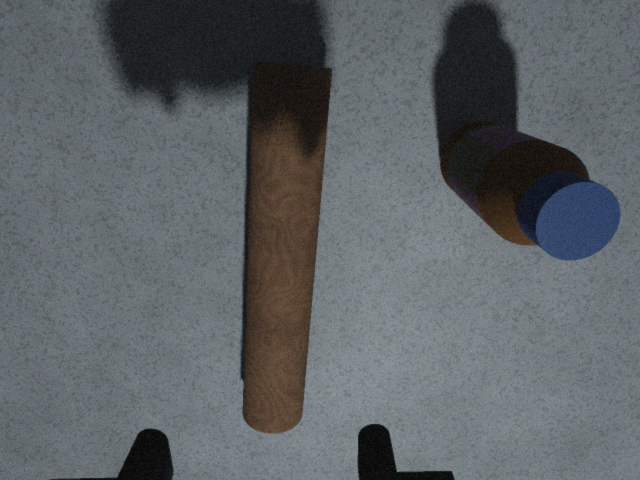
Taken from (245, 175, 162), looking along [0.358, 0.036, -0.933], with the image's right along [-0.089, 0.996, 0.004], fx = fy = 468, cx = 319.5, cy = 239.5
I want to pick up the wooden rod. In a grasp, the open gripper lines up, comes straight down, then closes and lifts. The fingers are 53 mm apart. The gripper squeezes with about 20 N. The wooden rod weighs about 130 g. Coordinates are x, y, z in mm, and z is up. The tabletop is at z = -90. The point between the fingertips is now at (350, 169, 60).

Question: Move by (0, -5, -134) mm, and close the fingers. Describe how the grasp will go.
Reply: It's held firmly, and lifts cleanly.
